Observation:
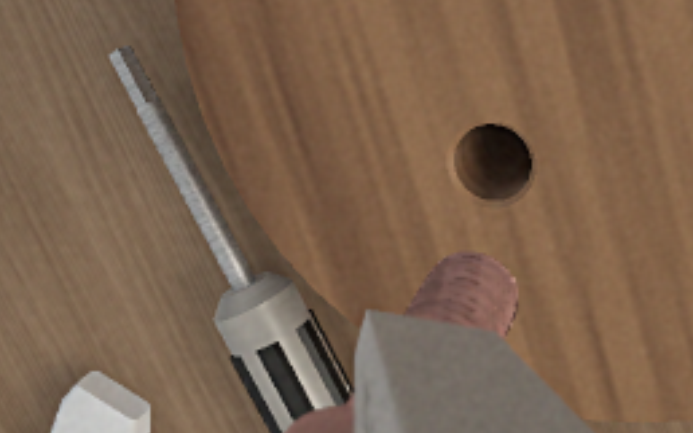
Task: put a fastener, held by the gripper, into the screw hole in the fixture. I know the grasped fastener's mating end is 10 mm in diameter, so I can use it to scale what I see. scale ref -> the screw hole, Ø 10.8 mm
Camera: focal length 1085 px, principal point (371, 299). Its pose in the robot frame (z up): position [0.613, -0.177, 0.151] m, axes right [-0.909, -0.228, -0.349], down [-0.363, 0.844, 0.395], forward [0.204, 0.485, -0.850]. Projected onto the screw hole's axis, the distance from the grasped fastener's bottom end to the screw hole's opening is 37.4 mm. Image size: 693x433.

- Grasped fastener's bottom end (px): (473, 292)
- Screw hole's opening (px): (490, 164)
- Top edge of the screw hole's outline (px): (492, 125)
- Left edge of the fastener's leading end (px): (428, 286)
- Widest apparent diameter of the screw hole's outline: 80 px
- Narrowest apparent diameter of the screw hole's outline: 75 px
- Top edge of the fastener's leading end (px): (474, 250)
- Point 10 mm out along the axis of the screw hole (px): (470, 187)
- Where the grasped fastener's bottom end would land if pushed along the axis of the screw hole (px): (549, 182)
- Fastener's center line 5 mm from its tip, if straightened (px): (459, 312)
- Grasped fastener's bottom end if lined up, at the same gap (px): (399, 267)
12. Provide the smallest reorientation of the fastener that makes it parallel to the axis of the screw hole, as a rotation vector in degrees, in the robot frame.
[3, 2, 0]
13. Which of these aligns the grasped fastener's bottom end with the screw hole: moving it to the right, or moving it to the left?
Left
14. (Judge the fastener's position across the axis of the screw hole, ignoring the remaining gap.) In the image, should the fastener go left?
Yes
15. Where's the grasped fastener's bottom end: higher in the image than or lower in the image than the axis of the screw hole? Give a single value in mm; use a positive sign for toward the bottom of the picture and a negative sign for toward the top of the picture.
+1.6
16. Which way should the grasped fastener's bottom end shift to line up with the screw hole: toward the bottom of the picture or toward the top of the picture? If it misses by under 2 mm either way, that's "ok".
ok
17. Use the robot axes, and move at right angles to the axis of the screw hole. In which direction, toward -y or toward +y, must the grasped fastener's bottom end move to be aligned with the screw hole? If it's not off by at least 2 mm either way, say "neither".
neither
